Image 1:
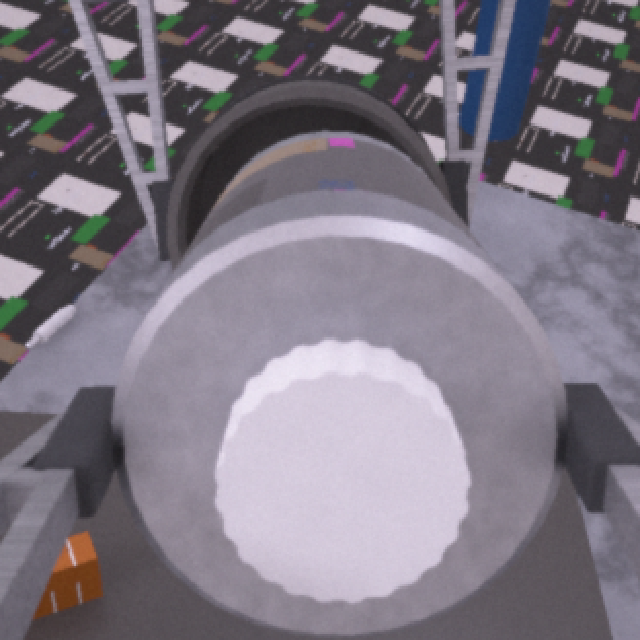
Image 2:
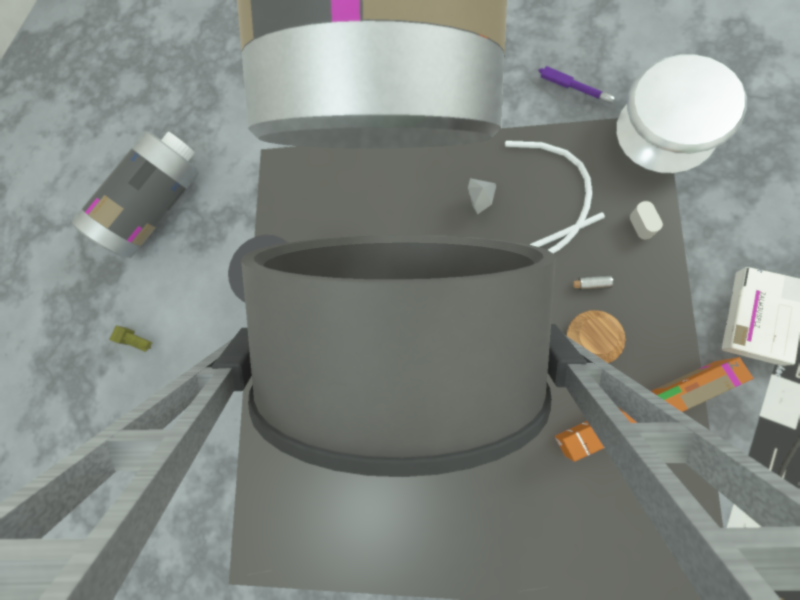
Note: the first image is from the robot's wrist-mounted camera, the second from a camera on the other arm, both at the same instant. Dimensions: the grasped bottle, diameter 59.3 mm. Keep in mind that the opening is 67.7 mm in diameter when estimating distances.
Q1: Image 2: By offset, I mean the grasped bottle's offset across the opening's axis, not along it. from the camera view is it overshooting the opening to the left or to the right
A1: to the left
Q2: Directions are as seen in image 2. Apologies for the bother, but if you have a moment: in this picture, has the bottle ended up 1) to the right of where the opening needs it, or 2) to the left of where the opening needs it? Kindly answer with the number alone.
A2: 2
